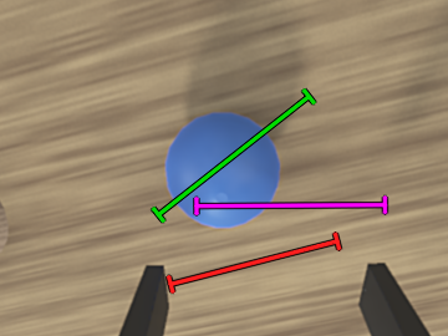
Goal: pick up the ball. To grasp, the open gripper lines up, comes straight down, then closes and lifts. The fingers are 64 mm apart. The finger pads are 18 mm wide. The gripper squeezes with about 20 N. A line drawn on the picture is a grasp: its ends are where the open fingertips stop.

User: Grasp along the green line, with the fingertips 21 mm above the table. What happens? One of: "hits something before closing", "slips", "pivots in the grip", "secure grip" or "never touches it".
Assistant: secure grip
